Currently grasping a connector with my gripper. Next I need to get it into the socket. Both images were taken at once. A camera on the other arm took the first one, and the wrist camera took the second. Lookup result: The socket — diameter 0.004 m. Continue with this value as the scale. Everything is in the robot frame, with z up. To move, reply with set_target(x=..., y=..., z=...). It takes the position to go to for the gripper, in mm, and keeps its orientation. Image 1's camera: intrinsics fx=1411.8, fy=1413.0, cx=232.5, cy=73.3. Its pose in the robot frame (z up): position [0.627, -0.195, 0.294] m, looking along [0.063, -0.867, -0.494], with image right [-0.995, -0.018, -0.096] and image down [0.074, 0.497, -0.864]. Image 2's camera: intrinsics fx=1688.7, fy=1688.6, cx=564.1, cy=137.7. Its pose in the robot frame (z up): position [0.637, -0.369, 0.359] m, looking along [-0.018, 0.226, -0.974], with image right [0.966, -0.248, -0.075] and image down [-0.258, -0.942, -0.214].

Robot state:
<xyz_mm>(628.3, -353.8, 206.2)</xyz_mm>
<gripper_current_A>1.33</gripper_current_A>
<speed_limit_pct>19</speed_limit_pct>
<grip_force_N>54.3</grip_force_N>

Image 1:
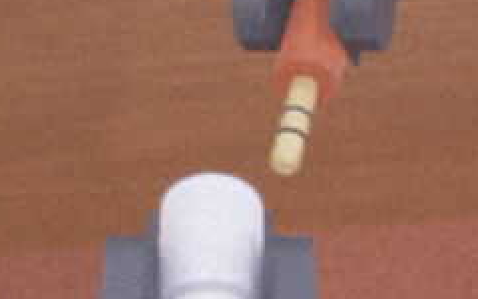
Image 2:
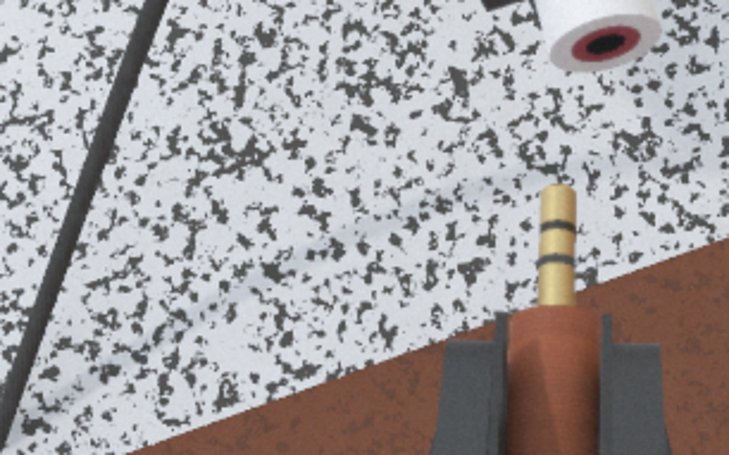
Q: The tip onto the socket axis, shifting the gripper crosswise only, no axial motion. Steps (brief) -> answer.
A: Now at (628.3, -353.8, 206.2)
Move by (8.0, 1.0, 5.0)
x: 628.3 + 8.0 = 636.3
y: -353.8 + 1.0 = -352.8
z: 206.2 + 5.0 = 211.2
Answer: set_target(x=636.3, y=-352.8, z=211.2)
